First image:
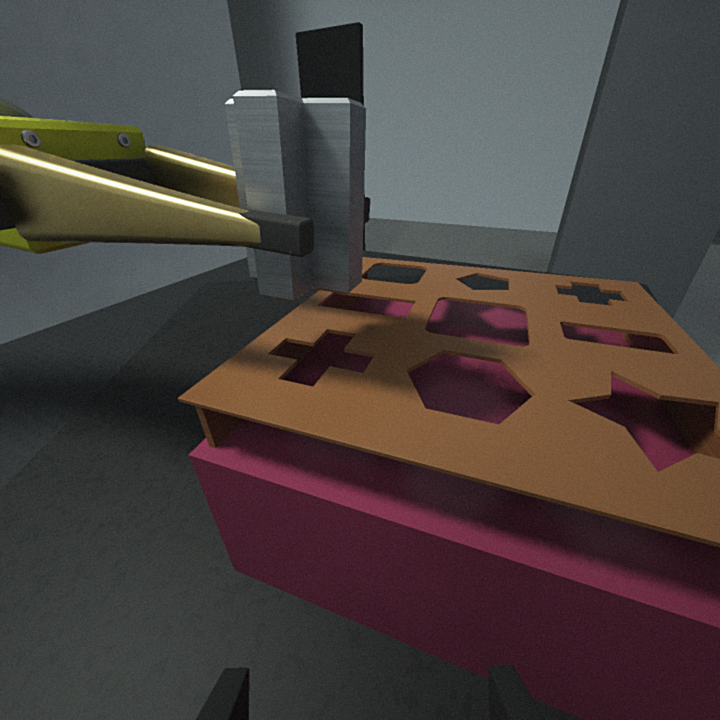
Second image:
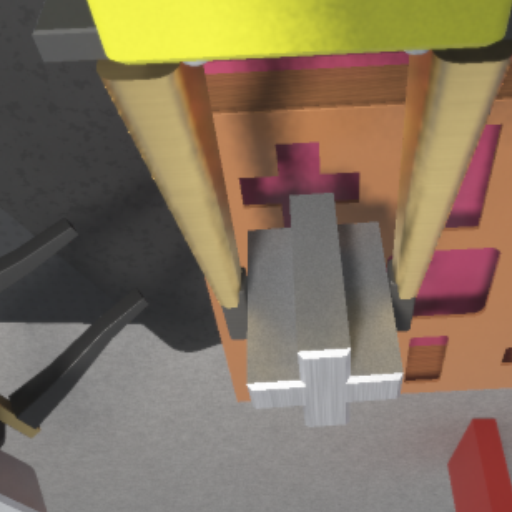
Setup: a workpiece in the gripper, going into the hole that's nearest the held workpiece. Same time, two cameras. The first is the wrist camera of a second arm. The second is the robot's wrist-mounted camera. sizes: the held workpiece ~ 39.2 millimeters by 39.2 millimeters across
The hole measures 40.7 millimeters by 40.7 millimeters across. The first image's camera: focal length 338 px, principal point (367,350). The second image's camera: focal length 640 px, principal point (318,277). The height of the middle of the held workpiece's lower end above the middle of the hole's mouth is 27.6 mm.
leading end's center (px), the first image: (306,282)
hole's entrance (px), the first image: (321,353)
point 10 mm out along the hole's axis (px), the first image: (319,331)
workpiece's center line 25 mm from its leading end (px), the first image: (301,209)
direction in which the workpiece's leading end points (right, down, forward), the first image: [-0.03, 0.86, 0.50]
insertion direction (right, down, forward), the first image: [0.01, 0.86, 0.51]
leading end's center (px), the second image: (313,237)
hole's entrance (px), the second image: (300,190)
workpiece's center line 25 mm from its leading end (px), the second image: (318,302)
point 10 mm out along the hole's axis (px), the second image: (301,211)
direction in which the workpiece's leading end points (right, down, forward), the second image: [-0.06, -0.78, 0.62]
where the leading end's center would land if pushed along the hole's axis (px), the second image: (310,177)
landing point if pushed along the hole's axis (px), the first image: (312,347)

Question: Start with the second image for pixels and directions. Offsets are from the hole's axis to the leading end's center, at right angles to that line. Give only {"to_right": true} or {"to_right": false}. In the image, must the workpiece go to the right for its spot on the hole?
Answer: {"to_right": false}

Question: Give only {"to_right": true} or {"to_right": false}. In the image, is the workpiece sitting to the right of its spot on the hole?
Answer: {"to_right": true}

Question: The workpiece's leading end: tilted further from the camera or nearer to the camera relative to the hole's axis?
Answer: nearer

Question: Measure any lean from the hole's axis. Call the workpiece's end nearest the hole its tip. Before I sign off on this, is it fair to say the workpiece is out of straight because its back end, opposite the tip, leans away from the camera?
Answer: Yes

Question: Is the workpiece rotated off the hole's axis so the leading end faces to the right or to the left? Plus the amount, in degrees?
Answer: 1 degree left

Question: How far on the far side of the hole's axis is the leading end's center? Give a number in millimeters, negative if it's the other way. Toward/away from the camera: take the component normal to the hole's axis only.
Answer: -6

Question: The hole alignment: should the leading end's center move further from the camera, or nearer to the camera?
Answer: further

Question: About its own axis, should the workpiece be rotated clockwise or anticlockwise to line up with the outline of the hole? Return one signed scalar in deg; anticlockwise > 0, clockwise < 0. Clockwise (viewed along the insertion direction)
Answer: 0

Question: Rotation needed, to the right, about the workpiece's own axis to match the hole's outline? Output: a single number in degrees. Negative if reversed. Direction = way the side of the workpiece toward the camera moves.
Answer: 0
